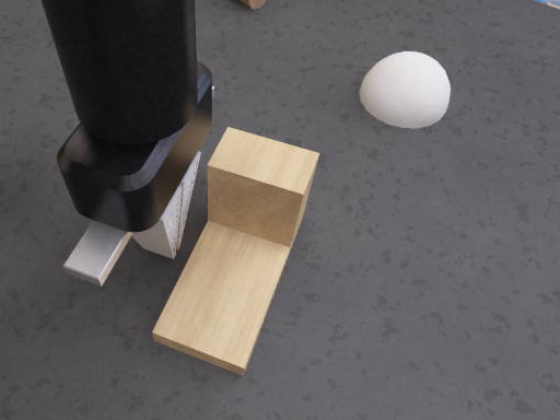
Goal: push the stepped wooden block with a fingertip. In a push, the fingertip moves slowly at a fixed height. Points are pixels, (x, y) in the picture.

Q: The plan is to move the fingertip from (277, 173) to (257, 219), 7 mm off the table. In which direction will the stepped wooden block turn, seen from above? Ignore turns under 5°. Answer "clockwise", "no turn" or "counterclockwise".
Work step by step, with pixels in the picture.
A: In the picture, it goes mostly down.
The center of mass is at (247, 228). Projected to the push's height, it's at (245, 242).
The push's line passes through the center of mass.
Pushing down, through the center of mass, slides it with almost no turn.
Answer: no turn
